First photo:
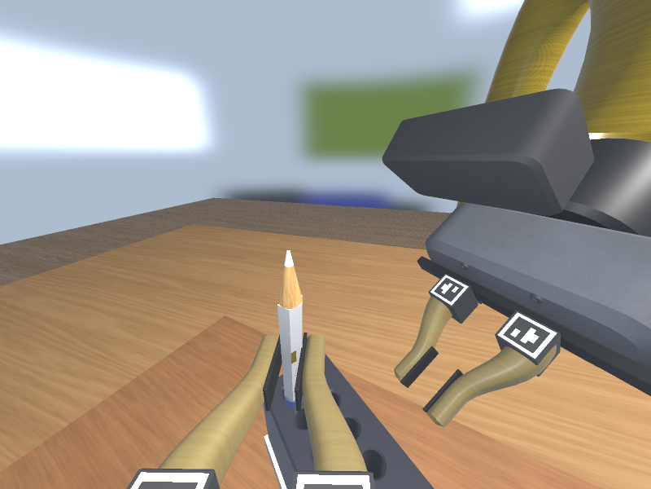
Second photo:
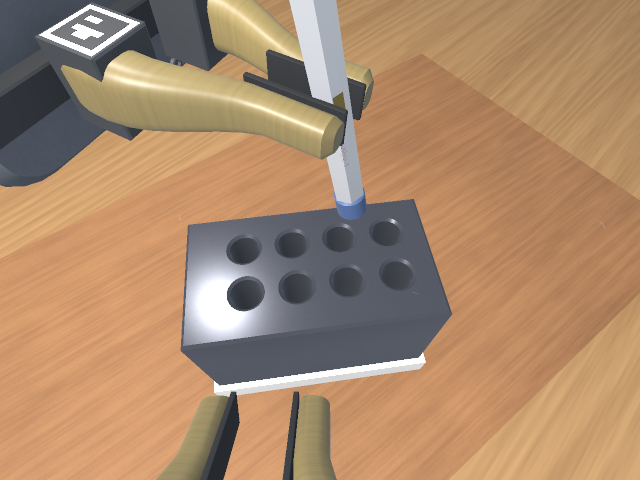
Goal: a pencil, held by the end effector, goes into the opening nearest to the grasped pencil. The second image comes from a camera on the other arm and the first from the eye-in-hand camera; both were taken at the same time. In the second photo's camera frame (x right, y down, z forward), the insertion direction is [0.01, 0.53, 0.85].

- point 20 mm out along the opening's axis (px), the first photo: [302, 391]
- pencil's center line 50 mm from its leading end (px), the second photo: [326, 76]

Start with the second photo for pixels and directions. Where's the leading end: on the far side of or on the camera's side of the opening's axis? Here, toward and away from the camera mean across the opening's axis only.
far side

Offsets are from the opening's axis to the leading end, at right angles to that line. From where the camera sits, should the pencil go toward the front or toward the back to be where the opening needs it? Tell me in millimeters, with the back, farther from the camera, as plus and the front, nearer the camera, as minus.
-4.2 mm
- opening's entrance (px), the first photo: [304, 417]
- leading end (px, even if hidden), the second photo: [352, 209]
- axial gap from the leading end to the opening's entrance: 11.5 mm
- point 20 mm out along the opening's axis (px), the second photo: [341, 203]
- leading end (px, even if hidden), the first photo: [294, 399]
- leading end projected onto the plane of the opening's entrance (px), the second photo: [350, 228]
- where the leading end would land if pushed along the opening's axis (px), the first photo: [295, 413]
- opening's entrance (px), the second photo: [339, 237]

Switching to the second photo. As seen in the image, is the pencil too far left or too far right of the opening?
Too far right

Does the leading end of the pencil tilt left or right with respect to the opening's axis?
right

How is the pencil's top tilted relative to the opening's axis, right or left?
left

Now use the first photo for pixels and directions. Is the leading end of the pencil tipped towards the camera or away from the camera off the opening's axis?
away

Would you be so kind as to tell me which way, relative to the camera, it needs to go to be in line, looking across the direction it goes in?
Toward the camera

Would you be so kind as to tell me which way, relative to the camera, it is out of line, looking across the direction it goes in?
Away from the camera
